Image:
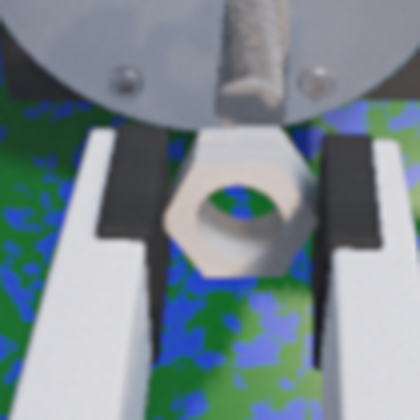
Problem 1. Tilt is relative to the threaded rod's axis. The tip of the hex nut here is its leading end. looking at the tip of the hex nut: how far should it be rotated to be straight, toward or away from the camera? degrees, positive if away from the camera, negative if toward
-9°
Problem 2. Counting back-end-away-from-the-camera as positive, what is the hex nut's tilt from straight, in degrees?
-9 degrees
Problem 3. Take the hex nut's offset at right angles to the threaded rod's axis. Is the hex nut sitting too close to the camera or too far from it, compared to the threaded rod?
Too far
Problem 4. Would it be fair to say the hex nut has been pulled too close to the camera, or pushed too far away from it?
pushed
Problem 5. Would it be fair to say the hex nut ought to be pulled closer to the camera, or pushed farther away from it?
pulled
